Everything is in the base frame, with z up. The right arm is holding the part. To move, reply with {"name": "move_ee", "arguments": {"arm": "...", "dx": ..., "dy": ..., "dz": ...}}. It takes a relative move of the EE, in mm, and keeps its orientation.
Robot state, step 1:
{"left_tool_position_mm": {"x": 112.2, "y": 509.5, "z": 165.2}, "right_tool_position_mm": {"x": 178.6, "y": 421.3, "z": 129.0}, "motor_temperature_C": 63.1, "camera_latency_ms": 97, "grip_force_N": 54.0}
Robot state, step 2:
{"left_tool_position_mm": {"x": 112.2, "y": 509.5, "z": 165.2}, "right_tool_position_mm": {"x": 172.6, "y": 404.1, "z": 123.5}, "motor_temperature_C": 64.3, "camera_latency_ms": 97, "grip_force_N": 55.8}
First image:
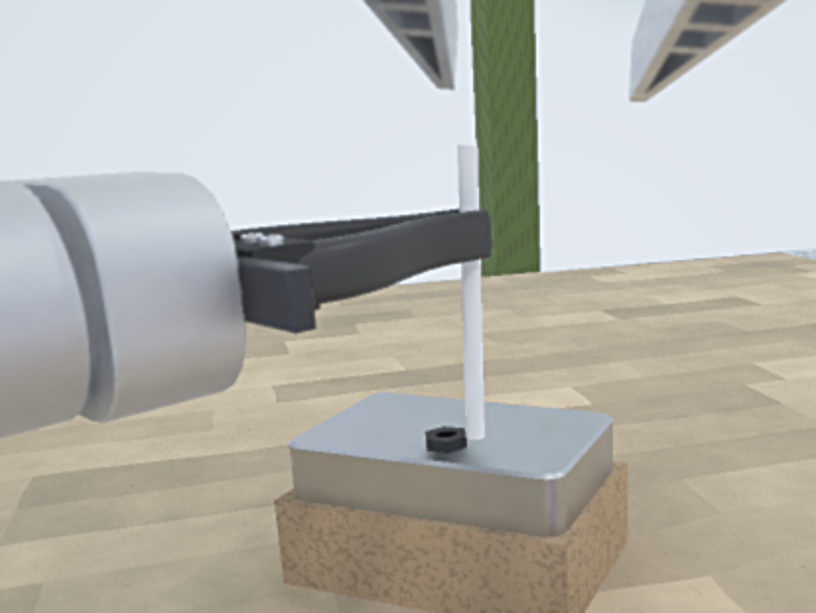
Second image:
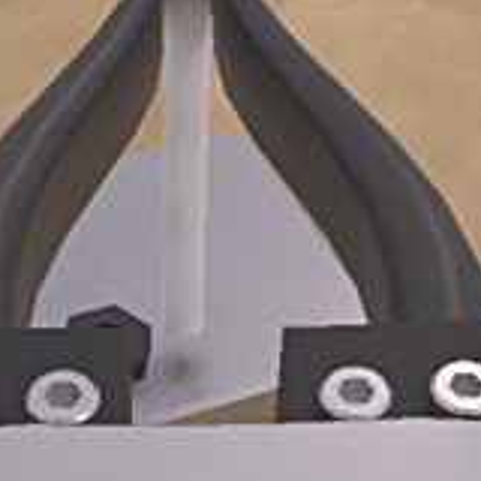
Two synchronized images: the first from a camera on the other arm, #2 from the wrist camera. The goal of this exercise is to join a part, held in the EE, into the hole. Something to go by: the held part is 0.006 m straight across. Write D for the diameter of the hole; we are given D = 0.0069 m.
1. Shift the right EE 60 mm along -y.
{"name": "move_ee", "arguments": {"arm": "right", "dx": 0.0, "dy": -60.0, "dz": 0.0}}

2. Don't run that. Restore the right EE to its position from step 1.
{"name": "move_ee", "arguments": {"arm": "right", "dx": 6.0, "dy": 17.2, "dz": 5.5}}

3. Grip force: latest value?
55.8 N
